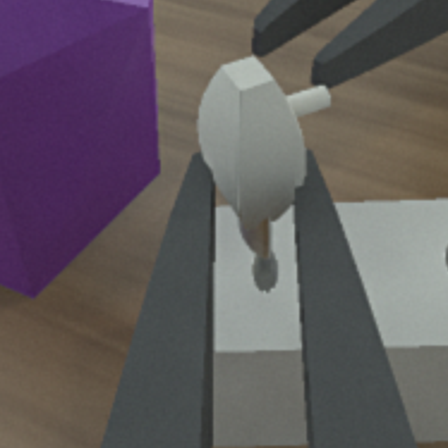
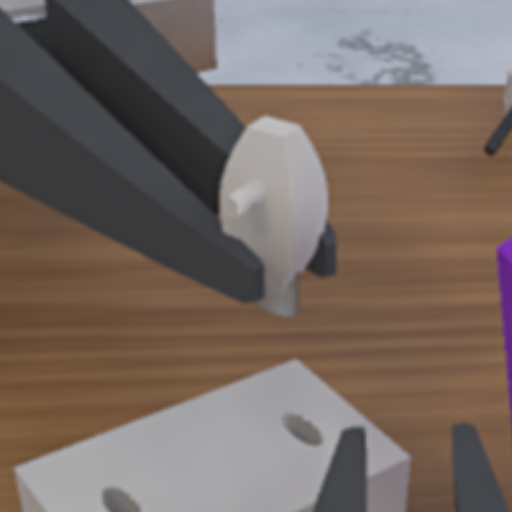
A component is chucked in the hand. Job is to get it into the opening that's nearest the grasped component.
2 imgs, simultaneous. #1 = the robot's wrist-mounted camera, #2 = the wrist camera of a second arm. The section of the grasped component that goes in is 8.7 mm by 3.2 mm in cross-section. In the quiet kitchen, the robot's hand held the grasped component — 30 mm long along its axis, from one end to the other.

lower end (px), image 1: (255, 239)
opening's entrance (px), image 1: (265, 269)
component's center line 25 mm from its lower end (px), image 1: (248, 101)
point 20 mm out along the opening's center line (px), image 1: (261, 178)
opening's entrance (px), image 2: (302, 428)
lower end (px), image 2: (274, 307)
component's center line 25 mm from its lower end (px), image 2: (274, 157)
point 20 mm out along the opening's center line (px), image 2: (304, 323)
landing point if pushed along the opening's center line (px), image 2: (274, 395)
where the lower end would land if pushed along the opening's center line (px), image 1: (258, 316)
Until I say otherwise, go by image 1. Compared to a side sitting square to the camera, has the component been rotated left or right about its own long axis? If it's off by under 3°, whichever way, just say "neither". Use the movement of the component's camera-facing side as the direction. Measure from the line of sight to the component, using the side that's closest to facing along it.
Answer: right
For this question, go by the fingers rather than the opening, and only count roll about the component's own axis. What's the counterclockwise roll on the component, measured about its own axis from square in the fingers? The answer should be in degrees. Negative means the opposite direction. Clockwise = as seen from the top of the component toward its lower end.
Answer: 25
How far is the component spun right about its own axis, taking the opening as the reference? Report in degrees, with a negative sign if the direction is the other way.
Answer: 25
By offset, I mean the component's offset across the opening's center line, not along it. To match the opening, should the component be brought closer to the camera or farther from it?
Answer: Farther
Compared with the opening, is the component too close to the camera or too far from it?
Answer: Too close
